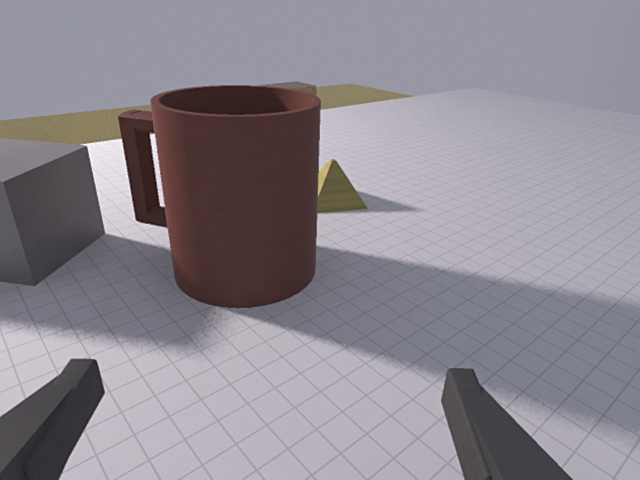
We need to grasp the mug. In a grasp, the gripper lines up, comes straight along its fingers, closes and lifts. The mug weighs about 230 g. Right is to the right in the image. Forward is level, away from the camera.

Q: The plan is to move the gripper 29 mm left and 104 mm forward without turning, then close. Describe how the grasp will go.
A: It slips out as the fingers close.

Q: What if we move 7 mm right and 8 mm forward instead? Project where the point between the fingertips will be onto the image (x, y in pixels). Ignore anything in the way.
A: [300, 359]

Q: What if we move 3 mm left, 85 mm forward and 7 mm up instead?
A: [283, 222]

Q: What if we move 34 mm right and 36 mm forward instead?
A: [383, 305]
